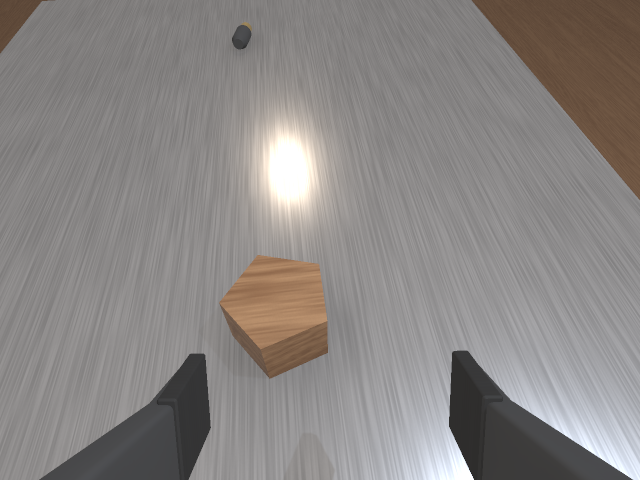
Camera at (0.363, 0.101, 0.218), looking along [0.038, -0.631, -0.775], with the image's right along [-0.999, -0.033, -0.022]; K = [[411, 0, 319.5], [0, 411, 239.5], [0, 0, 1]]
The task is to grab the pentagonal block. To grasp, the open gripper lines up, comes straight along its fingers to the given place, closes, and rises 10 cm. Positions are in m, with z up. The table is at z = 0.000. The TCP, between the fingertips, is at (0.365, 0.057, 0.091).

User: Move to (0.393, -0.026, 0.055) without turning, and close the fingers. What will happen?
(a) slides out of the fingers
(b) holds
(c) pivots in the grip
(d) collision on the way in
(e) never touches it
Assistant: e

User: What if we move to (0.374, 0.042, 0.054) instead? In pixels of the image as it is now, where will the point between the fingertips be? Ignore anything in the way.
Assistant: (306, 384)

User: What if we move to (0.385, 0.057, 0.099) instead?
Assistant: (259, 379)

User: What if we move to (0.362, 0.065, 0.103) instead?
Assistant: (337, 404)

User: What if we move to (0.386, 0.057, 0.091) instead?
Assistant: (261, 388)

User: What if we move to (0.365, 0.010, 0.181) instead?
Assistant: (330, 15)

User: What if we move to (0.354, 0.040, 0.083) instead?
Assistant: (360, 351)

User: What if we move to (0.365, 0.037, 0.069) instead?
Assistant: (330, 357)
